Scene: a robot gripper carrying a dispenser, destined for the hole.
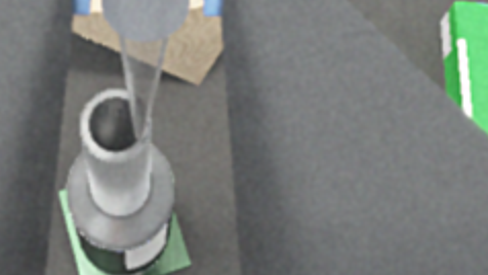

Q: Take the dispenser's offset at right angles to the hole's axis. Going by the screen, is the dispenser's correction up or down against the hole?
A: The correction is up on the screen.
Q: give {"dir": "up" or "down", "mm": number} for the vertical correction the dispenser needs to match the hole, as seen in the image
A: {"dir": "up", "mm": 1.8}
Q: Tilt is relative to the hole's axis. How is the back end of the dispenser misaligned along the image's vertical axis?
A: Tilted up
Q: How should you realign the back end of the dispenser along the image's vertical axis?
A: Tilt it down
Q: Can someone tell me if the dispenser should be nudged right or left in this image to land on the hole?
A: It should be nudged left.
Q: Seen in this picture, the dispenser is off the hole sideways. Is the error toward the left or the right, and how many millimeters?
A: Toward the right, 4.1 mm
